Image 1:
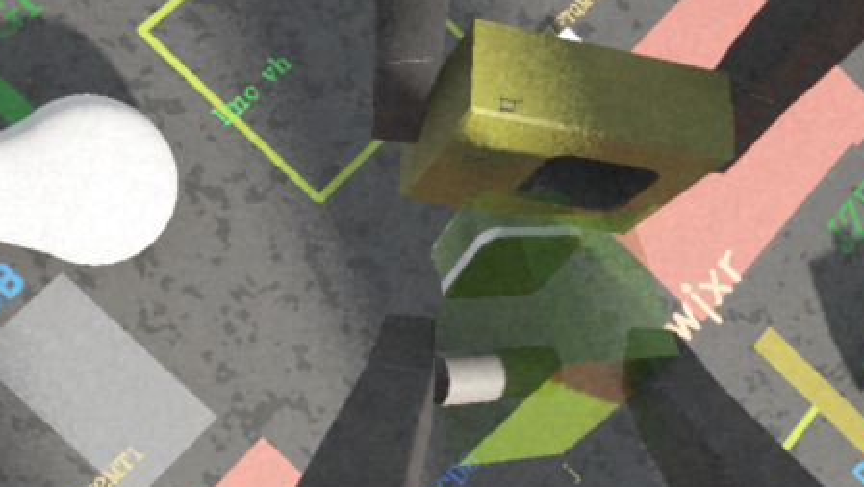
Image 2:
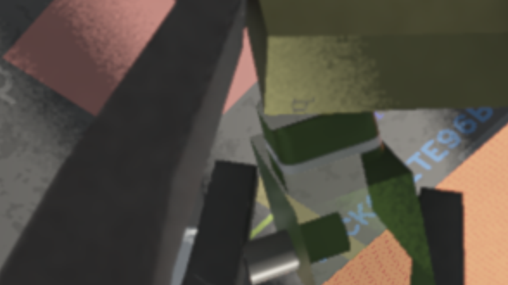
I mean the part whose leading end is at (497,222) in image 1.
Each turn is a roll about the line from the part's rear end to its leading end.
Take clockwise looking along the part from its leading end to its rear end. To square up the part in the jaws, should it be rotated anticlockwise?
No
